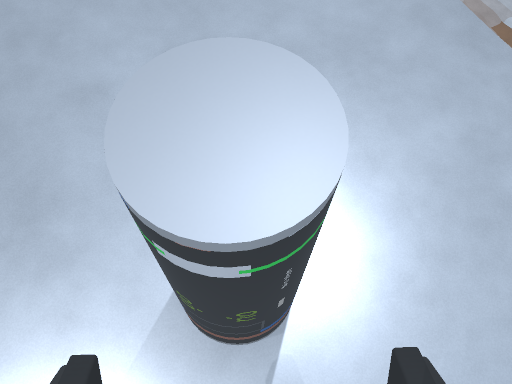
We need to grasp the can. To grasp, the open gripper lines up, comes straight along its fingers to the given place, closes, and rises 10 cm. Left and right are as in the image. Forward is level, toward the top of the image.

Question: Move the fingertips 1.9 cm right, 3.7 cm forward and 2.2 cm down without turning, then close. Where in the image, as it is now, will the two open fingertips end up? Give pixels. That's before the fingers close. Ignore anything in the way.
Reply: [209, 247] and [416, 243]

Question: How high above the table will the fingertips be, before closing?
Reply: 9.2 cm

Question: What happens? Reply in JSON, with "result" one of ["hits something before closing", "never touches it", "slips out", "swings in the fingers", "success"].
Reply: {"result": "hits something before closing"}

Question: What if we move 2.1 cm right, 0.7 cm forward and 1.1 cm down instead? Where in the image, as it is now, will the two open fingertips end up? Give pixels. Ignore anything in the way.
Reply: [208, 353] and [459, 347]
